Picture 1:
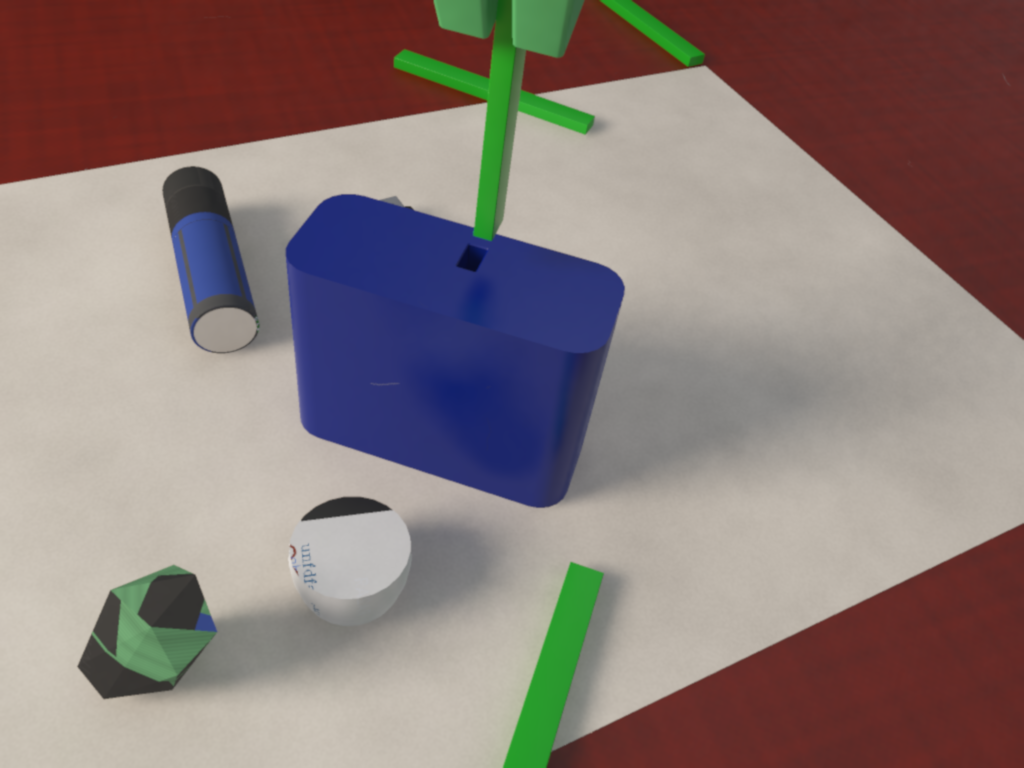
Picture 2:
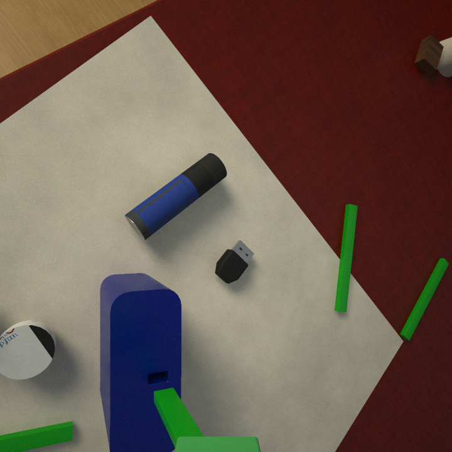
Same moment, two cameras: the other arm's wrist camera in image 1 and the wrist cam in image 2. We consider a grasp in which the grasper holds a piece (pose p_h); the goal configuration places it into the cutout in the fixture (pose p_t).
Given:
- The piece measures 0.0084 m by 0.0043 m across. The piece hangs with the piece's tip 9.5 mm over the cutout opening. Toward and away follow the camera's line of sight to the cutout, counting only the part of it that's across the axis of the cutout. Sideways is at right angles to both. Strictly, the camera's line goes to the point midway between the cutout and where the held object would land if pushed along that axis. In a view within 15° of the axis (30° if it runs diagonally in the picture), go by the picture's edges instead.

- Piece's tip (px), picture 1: [488, 227]
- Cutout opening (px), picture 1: [472, 257]
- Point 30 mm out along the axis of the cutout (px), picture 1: [484, 142]
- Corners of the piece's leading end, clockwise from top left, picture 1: [485, 214], [503, 219], [492, 241], [473, 235]
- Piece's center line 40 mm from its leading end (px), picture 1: [509, 55]
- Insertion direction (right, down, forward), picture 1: [-0.11, 0.67, 0.74]
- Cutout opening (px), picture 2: [158, 377]
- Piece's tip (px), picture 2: [163, 394]
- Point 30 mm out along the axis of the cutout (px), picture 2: [178, 412]
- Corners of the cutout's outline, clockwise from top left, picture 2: [148, 374], [168, 371], [167, 381], [148, 385]
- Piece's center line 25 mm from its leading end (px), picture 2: [181, 428]
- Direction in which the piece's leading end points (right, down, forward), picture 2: [-0.40, 0.00, 0.92]
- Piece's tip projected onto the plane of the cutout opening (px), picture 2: [158, 384]
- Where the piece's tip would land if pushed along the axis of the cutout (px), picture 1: [484, 261]

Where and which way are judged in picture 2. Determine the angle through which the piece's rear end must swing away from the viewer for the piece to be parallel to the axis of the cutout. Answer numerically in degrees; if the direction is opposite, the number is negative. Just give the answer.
0

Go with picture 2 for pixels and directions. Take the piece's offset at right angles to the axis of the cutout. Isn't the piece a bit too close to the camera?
No

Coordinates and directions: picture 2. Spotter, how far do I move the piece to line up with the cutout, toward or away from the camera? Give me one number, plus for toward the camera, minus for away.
+2.6 mm

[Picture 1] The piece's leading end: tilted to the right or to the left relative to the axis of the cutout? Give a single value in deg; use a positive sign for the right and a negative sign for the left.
0
